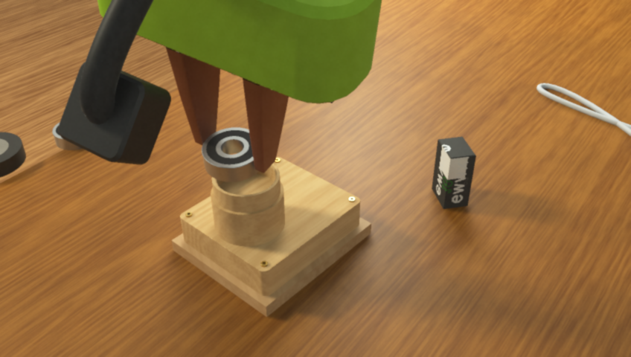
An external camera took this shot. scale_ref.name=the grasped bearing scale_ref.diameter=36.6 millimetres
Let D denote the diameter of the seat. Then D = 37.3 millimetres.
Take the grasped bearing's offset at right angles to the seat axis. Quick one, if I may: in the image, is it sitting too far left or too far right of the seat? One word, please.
left
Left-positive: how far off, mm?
6.2 mm
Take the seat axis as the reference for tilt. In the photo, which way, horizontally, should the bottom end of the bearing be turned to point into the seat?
Left
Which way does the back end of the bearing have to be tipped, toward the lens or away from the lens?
Away from the lens
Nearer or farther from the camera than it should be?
nearer
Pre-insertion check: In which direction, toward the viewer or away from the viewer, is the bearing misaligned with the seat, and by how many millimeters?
Toward the viewer, 4.1 mm
